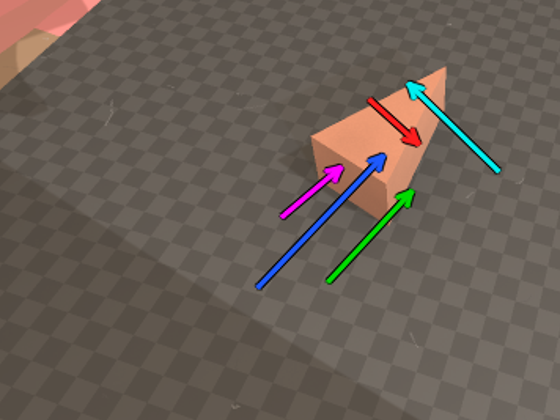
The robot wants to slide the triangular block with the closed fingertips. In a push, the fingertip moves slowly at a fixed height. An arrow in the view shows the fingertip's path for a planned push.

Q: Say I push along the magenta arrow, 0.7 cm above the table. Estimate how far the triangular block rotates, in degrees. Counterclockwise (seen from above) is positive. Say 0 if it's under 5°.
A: -19
